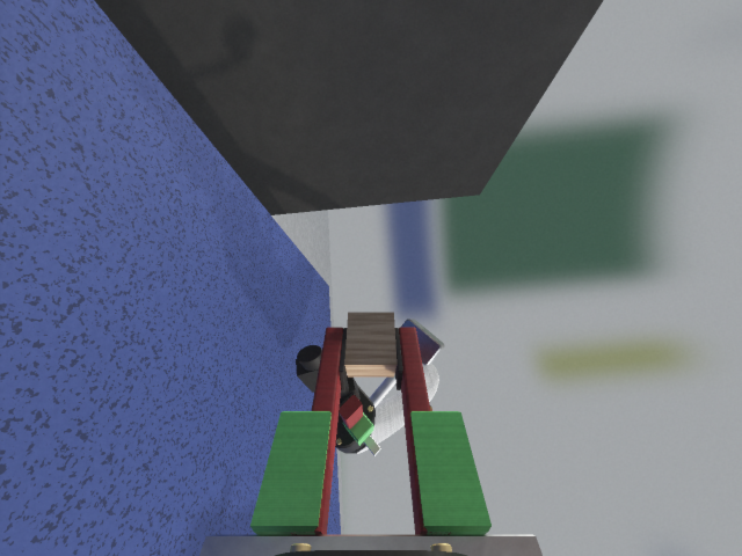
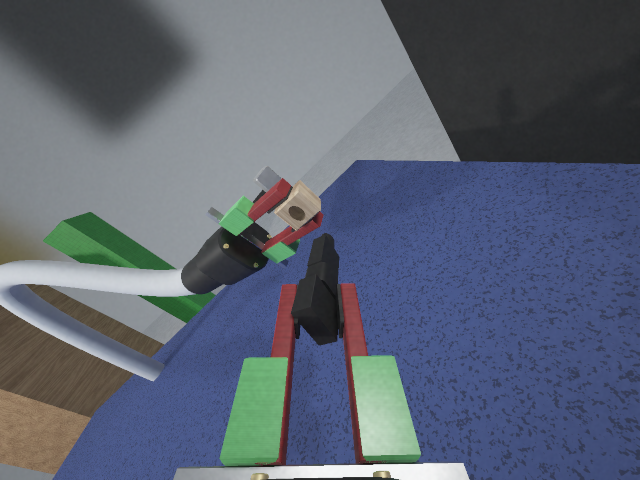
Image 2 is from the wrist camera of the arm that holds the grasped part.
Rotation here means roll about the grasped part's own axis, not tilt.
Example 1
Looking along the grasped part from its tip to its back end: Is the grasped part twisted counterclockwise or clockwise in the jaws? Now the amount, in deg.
clockwise, 29°
